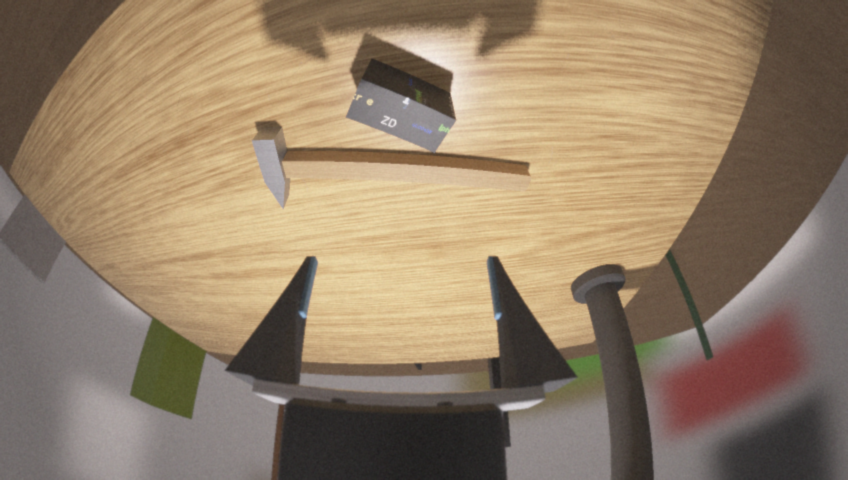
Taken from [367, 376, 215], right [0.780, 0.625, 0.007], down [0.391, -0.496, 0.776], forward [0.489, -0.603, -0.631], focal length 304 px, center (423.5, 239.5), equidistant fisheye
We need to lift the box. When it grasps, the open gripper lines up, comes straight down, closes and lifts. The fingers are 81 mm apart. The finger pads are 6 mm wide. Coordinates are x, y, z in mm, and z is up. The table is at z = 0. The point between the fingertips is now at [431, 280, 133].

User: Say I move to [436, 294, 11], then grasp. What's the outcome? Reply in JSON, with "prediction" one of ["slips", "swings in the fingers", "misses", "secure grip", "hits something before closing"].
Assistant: {"prediction": "slips"}
